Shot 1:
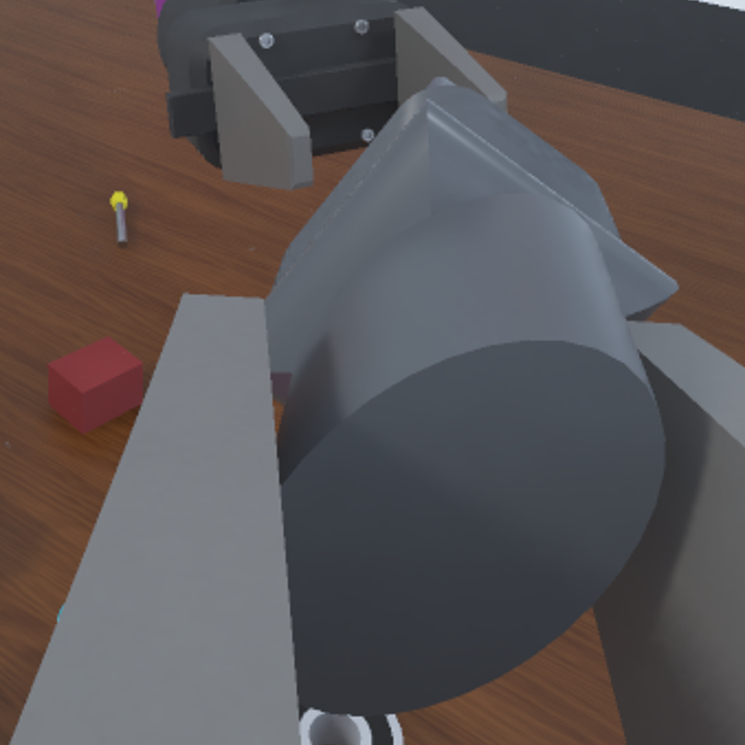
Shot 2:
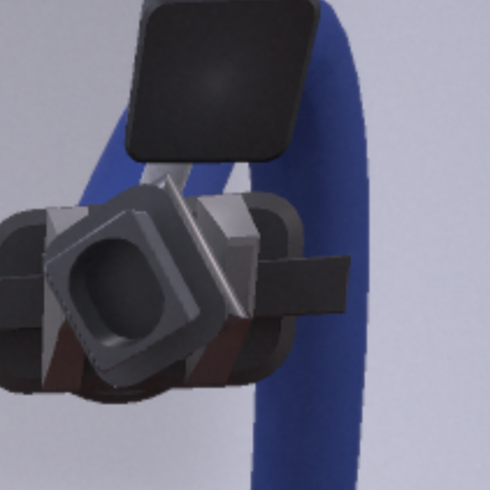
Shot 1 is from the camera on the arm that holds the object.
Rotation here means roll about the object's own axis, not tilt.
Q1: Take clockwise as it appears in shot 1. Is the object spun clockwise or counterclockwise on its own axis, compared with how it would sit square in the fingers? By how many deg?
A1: clockwise, 30°
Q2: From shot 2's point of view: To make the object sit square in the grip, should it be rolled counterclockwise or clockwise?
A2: clockwise
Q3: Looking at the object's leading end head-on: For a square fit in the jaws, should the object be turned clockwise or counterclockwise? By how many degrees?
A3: clockwise, 30°
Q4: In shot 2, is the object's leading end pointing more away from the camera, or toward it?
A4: toward
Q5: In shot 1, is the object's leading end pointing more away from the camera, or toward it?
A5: away
